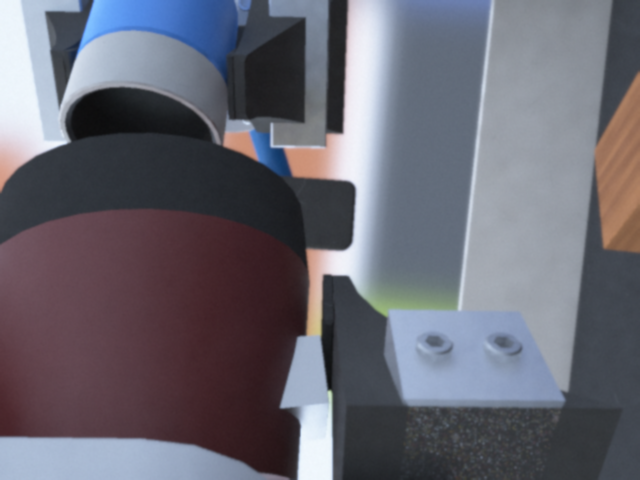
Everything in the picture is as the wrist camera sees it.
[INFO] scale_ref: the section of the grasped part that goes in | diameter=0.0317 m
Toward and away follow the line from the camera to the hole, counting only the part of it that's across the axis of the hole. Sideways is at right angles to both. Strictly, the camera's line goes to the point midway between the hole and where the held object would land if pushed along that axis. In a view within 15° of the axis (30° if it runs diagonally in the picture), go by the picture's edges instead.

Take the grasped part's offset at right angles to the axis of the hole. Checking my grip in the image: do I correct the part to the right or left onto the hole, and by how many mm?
Left, 5.3 mm
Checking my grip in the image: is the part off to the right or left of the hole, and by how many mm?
Right, 5.3 mm
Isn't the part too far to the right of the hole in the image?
Yes
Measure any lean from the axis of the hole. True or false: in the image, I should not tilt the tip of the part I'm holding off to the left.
True
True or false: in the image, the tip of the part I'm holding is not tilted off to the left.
False
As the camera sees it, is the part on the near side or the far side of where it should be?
the near side
